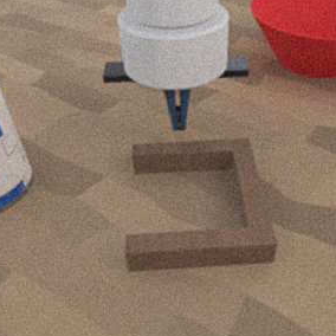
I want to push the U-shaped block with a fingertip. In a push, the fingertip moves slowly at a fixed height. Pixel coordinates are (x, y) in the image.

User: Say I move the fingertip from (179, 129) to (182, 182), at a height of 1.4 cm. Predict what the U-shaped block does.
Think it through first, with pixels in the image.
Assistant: In the image, it goes mostly down.
The center of mass is at (212, 196).
The push's line passes left of the center of mass.
Pushing down, left of the center of mass, turns it counterclockwise.
Answer: It slides, and turns counterclockwise by about 10° (seen from above).
